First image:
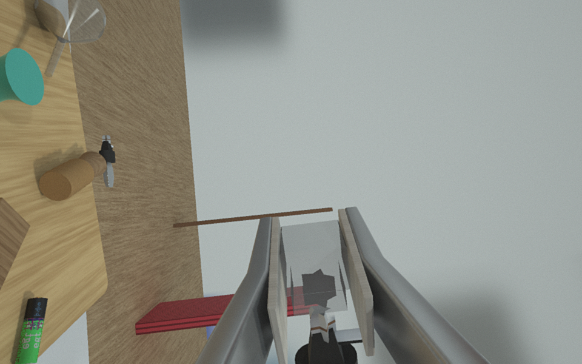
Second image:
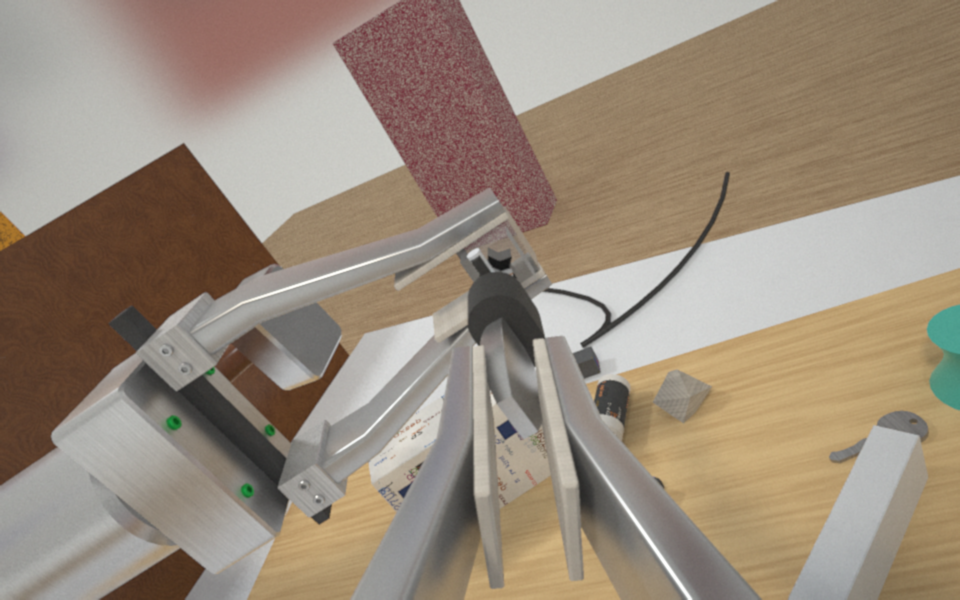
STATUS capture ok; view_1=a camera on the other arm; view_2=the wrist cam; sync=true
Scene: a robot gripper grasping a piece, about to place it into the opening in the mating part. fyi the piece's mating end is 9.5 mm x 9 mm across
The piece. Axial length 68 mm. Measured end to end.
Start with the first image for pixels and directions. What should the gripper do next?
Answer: It's lined up and straight, so push it straight in.
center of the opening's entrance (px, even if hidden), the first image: (318, 297)
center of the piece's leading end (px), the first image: (319, 309)
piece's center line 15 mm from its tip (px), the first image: (324, 343)
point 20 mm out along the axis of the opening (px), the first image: (324, 343)
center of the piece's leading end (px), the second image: (500, 278)
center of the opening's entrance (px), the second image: (498, 271)
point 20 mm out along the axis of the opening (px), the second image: (501, 299)
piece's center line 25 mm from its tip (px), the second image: (505, 316)
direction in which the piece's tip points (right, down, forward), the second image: [-0.02, -0.43, 0.90]
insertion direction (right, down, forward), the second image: [-0.02, -0.43, 0.90]
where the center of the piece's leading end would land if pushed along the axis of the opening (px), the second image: (499, 271)
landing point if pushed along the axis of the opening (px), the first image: (318, 296)
